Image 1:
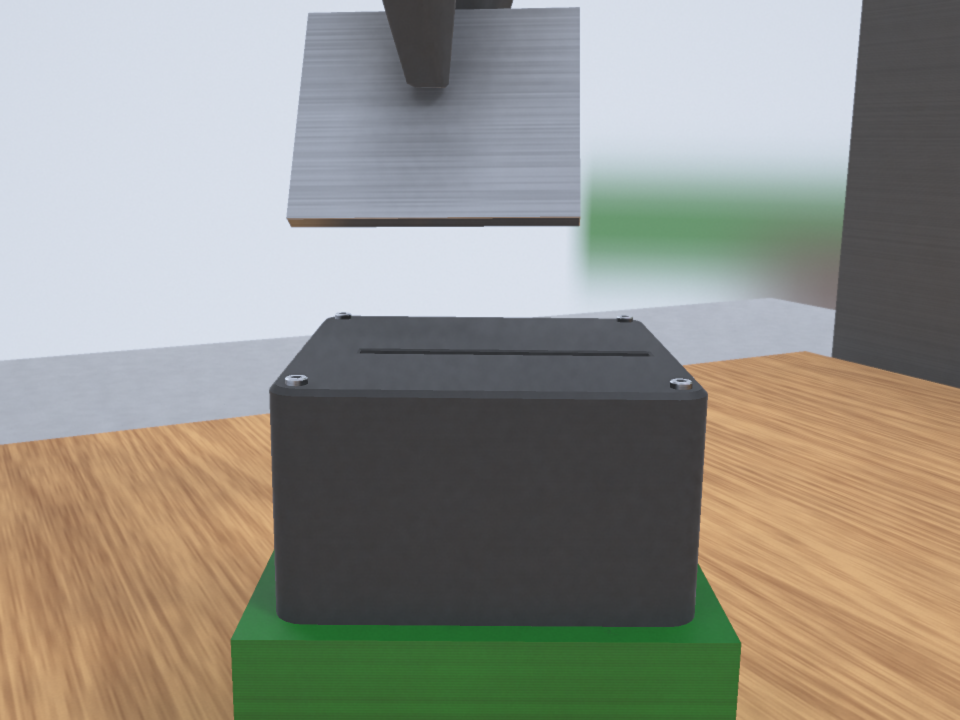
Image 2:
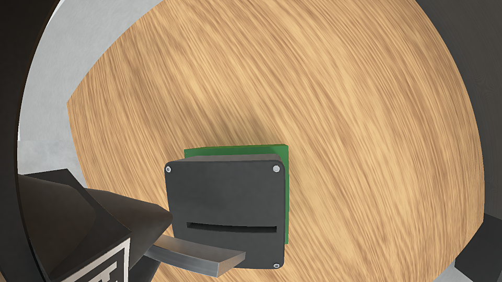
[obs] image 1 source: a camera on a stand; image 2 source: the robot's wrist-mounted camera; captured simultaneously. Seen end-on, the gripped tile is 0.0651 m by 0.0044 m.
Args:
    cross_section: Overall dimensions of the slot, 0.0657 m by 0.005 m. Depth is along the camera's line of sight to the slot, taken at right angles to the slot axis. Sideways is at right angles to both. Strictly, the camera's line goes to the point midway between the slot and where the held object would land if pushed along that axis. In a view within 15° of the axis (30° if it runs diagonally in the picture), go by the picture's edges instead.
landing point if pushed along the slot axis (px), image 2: [206, 224]

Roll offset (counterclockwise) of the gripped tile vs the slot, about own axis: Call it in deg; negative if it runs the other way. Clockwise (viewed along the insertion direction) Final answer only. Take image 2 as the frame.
-5
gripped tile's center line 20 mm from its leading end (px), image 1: [436, 144]

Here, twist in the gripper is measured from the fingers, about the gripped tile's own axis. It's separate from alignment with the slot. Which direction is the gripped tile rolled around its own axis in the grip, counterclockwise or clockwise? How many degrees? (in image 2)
23° counterclockwise

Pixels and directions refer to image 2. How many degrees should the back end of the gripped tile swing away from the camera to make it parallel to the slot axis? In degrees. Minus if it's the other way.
28
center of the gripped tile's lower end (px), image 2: [190, 245]
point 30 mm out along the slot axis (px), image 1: [507, 218]
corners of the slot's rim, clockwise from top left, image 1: [360, 348], [648, 351], [652, 356], [358, 353]
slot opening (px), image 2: [228, 228]
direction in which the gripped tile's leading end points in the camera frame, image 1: [-0.03, 0.94, -0.34]
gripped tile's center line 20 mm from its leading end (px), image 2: [173, 244]
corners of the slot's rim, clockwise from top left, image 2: [186, 222], [276, 226], [276, 232], [186, 227]
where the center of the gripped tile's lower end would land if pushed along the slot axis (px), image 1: [432, 349]
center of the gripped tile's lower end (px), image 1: [432, 222]

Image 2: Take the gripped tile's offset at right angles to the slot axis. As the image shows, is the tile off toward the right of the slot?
No
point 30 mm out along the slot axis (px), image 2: [216, 252]
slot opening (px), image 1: [505, 352]

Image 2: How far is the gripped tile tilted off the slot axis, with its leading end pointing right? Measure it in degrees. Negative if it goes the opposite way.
16

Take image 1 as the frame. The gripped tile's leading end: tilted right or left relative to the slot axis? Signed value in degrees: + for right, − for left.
-1
